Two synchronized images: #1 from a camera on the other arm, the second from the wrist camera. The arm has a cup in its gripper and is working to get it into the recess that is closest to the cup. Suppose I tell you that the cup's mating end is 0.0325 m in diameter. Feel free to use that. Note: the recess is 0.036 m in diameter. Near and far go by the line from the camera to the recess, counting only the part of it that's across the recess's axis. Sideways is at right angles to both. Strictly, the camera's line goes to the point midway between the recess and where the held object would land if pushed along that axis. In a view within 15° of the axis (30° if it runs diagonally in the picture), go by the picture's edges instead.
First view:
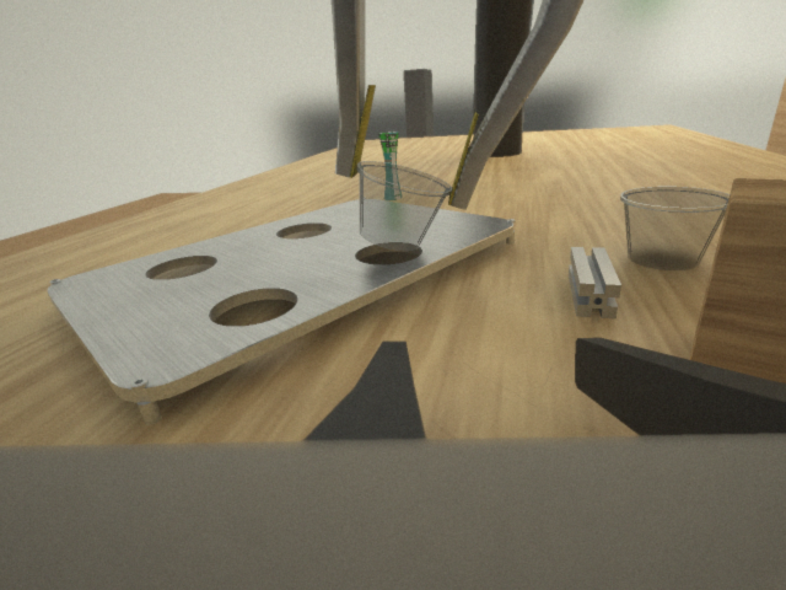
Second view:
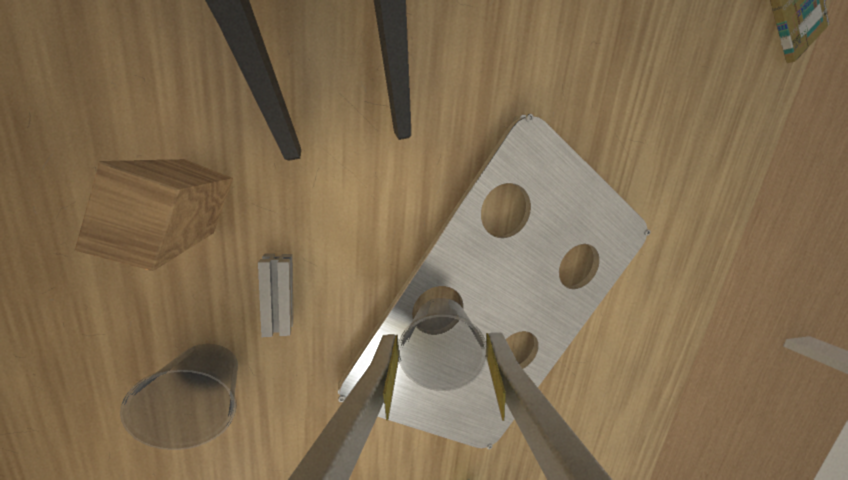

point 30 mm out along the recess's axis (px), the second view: (455, 336)

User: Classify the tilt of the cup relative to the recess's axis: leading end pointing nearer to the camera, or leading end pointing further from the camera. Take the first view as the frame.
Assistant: further
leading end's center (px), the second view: (441, 320)
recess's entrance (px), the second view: (438, 310)
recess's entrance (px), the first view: (388, 252)
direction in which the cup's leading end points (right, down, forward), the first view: [-0.24, 0.86, 0.45]

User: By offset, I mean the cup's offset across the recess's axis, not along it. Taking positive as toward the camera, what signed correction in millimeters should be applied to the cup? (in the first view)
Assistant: +2.8 mm

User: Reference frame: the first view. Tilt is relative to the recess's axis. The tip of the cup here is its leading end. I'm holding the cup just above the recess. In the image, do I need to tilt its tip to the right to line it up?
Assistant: Yes
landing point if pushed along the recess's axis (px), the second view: (437, 315)
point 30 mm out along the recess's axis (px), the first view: (384, 196)
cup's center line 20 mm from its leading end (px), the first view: (398, 201)
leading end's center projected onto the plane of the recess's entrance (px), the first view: (390, 250)
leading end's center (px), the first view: (389, 237)
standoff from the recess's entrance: 7.2 mm
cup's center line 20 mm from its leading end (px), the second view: (441, 339)
